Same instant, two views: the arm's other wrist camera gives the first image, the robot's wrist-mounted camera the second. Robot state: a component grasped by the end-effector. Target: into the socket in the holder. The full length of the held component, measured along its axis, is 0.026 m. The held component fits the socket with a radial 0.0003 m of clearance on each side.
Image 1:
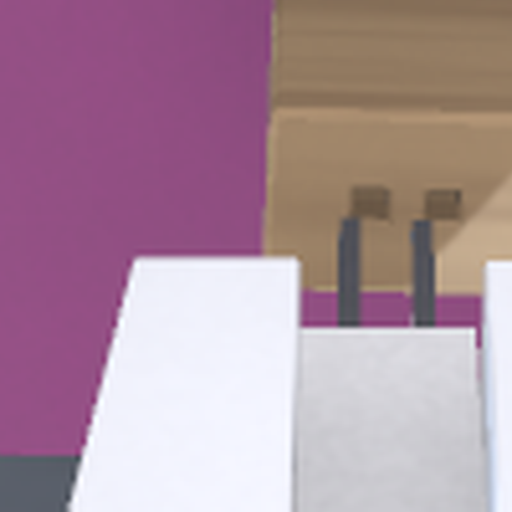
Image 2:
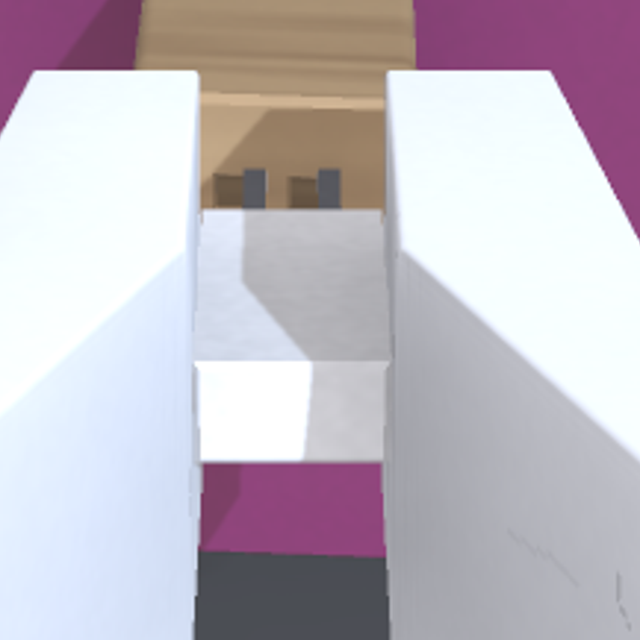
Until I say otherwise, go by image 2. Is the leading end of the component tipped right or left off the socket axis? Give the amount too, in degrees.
left, 1 deg
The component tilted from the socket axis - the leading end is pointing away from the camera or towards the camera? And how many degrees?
away, 6 deg
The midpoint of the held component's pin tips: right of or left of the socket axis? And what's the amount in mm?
right, 1.0 mm
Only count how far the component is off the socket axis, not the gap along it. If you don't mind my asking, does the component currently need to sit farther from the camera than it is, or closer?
farther
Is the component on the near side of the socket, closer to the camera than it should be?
Yes
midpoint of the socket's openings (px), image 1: (406, 207)
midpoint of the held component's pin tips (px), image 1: (385, 227)
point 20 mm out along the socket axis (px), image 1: (420, 489)
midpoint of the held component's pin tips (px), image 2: (291, 179)
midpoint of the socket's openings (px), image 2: (271, 194)
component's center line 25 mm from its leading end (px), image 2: (291, 409)
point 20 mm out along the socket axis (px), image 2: (262, 417)
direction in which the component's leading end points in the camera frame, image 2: [0.00, -0.28, 0.96]
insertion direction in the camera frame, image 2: [0.01, -0.37, 0.93]
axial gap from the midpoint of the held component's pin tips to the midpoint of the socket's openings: 0.2 mm
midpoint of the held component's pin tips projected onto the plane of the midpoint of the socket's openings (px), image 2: (292, 177)
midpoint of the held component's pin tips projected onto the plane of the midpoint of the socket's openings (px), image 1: (385, 224)
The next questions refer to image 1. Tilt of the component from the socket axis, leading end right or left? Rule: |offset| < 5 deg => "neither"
neither
